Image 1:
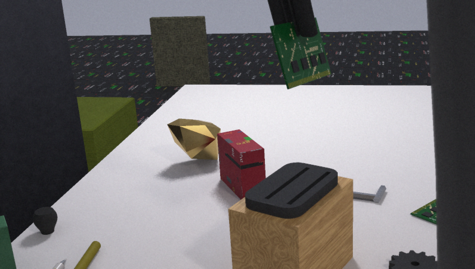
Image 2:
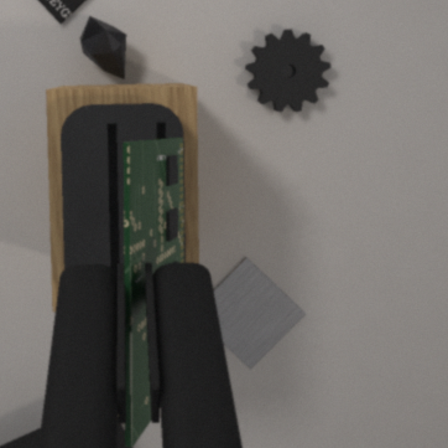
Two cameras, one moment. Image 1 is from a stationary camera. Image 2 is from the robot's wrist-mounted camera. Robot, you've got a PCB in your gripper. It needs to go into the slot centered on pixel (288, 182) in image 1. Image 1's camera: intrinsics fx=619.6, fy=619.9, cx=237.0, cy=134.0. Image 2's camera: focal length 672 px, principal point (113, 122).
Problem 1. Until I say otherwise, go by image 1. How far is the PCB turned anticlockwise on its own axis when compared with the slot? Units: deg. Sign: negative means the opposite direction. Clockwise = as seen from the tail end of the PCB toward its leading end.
0.0
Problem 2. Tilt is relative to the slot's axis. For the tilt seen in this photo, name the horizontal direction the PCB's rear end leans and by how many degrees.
Left, 13.9°
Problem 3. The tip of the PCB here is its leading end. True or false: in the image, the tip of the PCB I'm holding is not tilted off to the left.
True
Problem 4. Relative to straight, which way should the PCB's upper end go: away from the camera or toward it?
Its upper end should go toward the camera.
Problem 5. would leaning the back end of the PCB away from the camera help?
no
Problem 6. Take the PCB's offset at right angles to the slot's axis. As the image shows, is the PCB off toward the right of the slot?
Yes
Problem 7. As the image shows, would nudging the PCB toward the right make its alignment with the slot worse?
Yes
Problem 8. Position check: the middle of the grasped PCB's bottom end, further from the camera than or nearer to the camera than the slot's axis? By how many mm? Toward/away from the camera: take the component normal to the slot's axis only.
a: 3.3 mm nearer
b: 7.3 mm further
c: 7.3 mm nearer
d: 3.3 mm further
c
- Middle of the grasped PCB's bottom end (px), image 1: (310, 81)
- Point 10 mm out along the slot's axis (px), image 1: (287, 171)
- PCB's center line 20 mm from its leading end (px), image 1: (303, 55)
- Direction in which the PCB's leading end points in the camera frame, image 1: [0.28, 0.96, 0.09]
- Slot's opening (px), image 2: (113, 205)
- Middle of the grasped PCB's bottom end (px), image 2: (181, 254)
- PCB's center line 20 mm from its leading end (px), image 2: (161, 269)
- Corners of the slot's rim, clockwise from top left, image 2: (107, 123), (116, 123), (120, 286), (110, 286)
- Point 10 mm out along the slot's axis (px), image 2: (113, 210)
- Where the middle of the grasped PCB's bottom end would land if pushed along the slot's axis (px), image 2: (164, 196)
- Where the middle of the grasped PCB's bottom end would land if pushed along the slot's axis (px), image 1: (312, 185)
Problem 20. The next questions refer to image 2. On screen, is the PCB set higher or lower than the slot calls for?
higher
